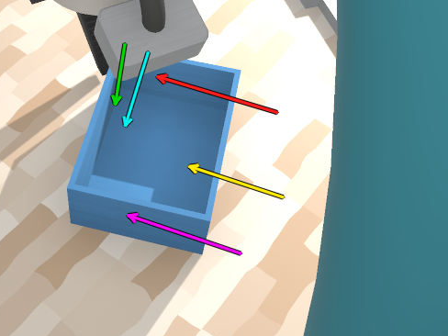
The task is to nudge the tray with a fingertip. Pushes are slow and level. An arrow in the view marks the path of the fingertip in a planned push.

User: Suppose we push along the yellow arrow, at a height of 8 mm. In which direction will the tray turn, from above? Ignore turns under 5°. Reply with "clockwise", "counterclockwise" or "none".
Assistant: none
